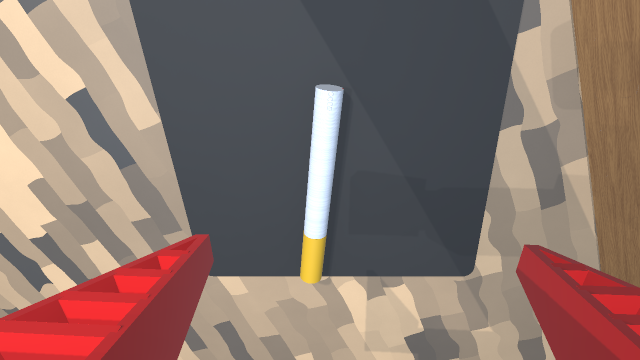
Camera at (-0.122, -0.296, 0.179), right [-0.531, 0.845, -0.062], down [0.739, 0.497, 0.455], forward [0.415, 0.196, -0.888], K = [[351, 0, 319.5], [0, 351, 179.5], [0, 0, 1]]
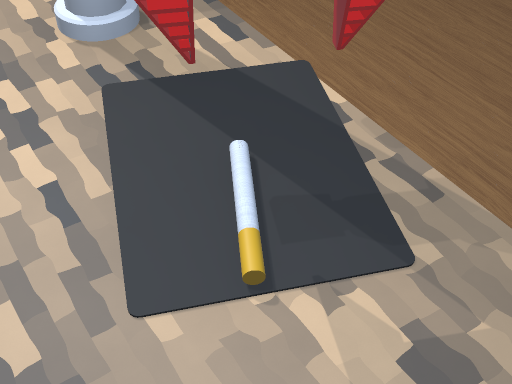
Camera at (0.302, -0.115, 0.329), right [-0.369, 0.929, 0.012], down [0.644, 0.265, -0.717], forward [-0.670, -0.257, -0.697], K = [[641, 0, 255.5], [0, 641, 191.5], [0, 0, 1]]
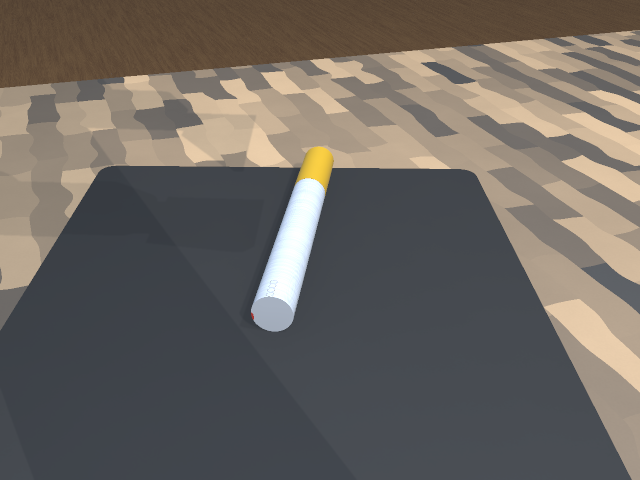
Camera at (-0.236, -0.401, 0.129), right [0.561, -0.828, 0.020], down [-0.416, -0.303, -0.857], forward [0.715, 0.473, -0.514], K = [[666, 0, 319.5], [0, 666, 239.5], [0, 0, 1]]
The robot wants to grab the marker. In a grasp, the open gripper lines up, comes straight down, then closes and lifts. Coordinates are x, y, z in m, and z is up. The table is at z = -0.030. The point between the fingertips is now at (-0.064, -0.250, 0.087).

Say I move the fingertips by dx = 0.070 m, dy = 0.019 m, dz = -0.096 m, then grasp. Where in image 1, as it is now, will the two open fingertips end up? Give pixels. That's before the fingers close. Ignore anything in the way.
(242, 239) and (393, 244)

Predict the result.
The fingers miss it, and close on air.
